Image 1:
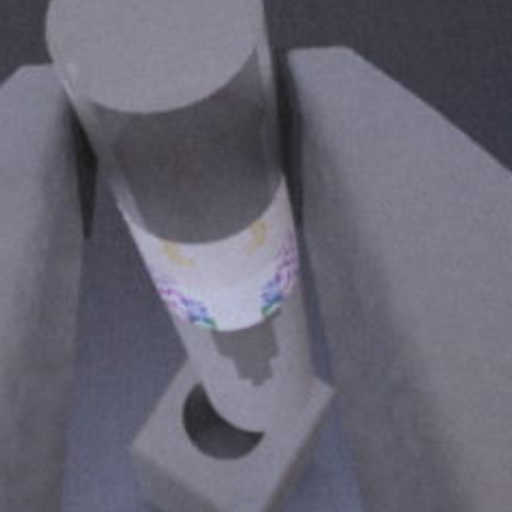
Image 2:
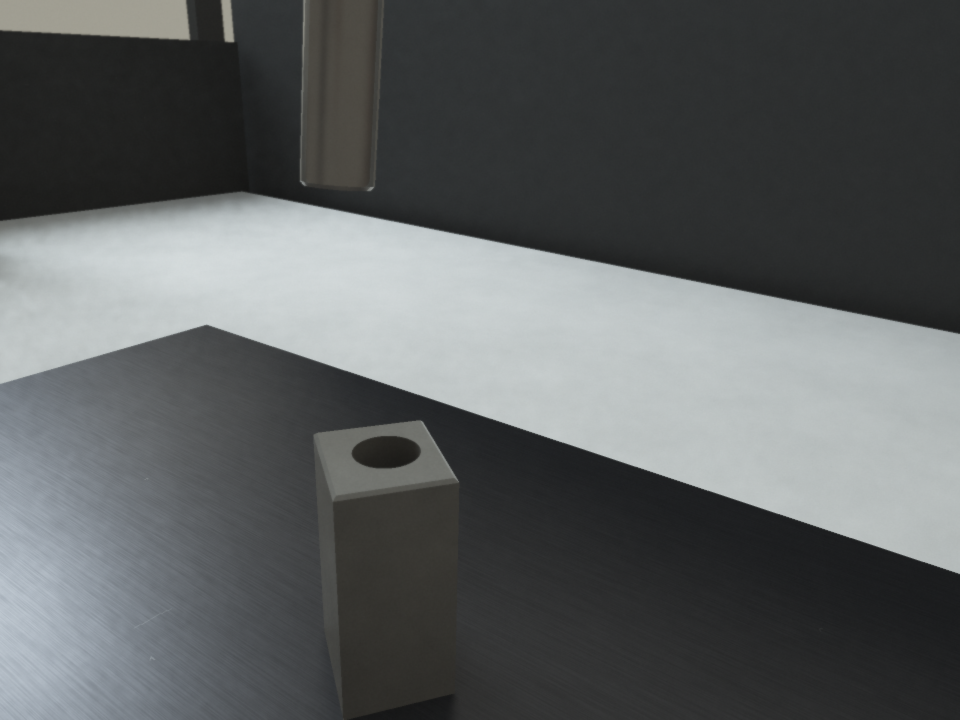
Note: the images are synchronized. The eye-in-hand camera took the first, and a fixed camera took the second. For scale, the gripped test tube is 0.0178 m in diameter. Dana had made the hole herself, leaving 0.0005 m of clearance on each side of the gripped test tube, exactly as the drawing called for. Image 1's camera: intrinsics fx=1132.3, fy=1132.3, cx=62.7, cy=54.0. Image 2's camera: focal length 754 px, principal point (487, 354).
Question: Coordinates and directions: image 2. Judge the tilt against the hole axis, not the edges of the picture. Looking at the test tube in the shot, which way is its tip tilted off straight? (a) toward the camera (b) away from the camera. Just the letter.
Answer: a

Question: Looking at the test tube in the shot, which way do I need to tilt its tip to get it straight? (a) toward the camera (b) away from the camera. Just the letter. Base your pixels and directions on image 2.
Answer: b

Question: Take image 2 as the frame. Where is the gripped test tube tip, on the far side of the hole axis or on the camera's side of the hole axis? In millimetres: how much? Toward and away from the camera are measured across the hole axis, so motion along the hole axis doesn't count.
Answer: Far side, 3.5 mm

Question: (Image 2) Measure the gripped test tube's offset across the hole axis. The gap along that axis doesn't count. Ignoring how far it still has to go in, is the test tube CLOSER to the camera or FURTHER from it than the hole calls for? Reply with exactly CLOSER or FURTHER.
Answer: FURTHER

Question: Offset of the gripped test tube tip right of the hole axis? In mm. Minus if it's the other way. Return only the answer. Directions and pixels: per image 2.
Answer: -10.4

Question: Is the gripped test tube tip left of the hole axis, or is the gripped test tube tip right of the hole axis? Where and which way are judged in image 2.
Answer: Left

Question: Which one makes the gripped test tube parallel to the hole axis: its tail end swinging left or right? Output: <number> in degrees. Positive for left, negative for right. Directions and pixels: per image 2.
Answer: 4

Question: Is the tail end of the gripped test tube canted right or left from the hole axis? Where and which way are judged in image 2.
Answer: Right
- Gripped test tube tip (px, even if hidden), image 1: (258, 377)
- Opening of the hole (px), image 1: (224, 416)
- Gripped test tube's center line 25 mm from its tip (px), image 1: (245, 333)
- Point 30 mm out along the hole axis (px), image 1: (224, 381)
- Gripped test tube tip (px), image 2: (337, 187)
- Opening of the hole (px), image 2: (386, 451)
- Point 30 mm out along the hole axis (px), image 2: (384, 348)
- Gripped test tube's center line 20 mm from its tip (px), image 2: (340, 100)
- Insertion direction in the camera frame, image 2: [-0.03, 0.93, 0.36]
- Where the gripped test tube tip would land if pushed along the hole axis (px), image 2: (347, 447)
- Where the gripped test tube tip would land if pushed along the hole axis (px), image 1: (250, 462)
